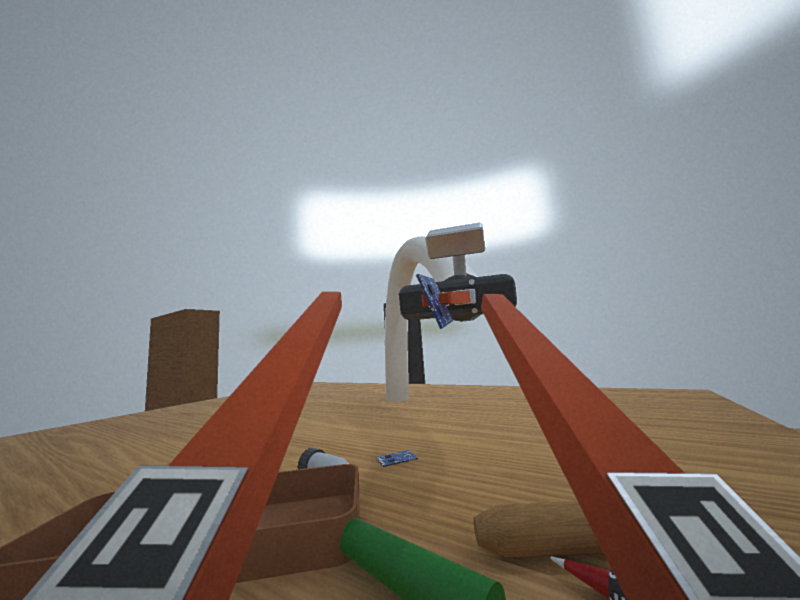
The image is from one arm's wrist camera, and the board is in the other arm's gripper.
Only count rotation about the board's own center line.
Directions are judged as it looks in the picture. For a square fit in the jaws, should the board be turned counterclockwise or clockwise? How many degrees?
18.8 deg clockwise

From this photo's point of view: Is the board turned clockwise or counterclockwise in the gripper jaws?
counterclockwise

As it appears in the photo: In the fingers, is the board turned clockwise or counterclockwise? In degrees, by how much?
18.8 deg counterclockwise
